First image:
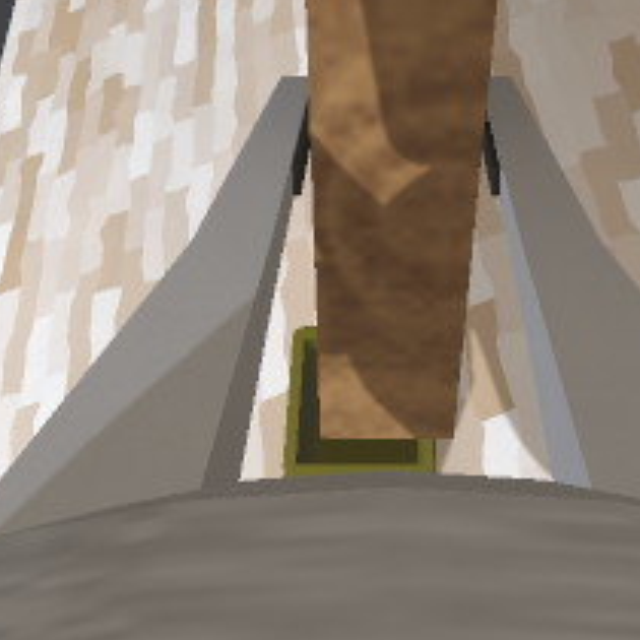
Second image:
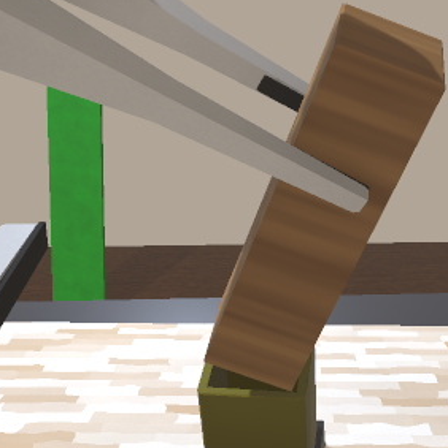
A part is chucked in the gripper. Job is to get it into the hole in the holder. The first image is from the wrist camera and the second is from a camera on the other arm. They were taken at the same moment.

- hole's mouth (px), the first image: (360, 398)
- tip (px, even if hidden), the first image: (387, 384)
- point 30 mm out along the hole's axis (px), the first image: (355, 351)
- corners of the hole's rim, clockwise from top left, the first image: (304, 338), (419, 338), (422, 464), (295, 464)
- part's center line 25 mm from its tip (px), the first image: (390, 295)
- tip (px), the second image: (253, 346)
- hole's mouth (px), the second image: (258, 359)
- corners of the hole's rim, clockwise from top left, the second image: (222, 328), (305, 333), (296, 392), (206, 387)
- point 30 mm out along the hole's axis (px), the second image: (252, 275)
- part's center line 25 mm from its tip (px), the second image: (282, 282)
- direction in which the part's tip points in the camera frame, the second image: [-0.33, 0.77, 0.55]
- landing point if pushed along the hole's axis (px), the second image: (255, 372)
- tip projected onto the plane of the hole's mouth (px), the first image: (387, 397)
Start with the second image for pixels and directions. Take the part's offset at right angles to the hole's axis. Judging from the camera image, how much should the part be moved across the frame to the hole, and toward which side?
1.0 mm toward the right
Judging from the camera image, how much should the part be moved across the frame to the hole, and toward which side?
1.0 mm toward the right
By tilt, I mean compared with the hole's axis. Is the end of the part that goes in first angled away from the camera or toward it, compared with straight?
away
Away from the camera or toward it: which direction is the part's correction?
Away from the camera.
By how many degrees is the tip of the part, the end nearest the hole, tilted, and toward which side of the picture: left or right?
21° to the left
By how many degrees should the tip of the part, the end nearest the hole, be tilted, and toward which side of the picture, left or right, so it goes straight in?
21° to the right
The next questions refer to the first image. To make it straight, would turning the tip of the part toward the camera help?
No
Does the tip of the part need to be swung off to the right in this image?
Yes.
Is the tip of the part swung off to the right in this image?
No.
